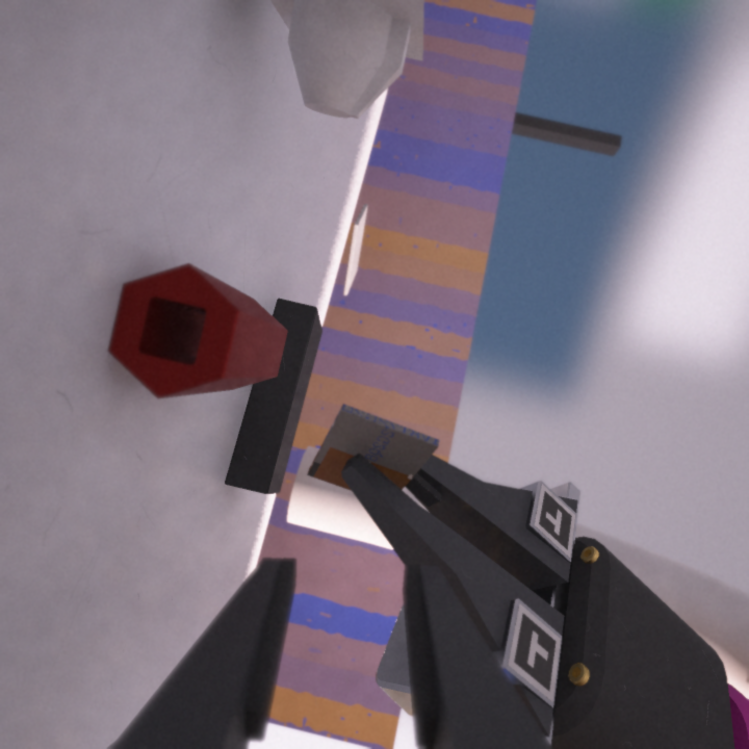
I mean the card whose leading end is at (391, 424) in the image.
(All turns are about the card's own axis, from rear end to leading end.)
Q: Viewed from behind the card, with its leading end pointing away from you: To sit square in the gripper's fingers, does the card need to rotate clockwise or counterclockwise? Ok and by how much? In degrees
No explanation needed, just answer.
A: 12° counterclockwise
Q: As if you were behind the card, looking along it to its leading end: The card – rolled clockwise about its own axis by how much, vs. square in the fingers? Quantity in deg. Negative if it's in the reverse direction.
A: 12
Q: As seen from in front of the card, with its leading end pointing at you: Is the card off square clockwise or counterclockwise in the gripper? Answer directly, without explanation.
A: Counterclockwise
